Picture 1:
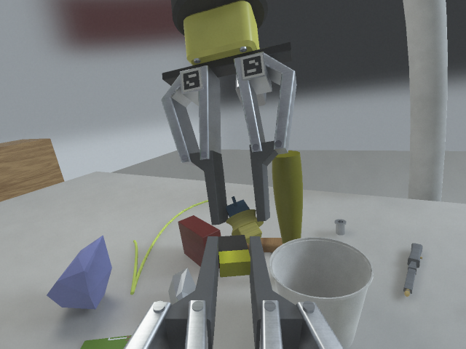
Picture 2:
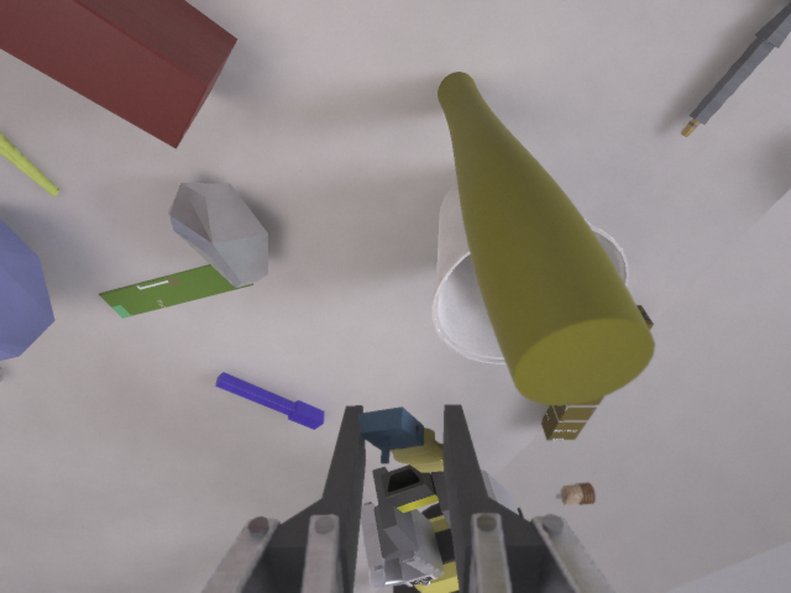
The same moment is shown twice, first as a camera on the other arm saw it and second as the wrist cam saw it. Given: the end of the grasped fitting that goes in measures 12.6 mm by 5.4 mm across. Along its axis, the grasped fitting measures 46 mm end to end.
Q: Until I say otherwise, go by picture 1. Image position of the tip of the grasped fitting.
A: (253, 239)
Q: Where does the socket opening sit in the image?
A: (231, 241)
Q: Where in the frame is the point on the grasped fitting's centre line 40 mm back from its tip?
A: (237, 209)
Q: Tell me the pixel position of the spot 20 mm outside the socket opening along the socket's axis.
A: (228, 223)
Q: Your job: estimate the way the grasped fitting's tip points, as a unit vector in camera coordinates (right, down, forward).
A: [0.25, 0.35, -0.90]
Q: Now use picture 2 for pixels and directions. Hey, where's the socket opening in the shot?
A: (402, 479)
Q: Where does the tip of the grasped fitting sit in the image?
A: (436, 464)
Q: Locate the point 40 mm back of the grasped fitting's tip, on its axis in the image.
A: (388, 427)
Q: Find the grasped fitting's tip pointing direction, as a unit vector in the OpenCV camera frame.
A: [0.44, 0.55, 0.71]
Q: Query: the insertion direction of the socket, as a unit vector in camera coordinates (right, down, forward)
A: [0.31, 0.57, 0.76]
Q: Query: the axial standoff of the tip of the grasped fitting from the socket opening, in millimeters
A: 1.6 mm
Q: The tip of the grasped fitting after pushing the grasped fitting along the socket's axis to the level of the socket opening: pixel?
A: (437, 465)
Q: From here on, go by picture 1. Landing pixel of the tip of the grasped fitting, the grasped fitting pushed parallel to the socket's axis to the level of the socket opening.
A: (254, 240)
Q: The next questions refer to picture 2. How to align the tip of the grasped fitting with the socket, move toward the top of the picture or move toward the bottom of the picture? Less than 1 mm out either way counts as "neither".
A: Down
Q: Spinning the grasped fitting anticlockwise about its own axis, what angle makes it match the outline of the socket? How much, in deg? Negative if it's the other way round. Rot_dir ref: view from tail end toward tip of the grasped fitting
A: 16
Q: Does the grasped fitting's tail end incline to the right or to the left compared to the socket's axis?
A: Left
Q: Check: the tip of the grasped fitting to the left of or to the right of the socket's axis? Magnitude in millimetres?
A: Right, 14.1 mm
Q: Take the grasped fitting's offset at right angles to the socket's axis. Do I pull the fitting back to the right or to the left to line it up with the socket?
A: left
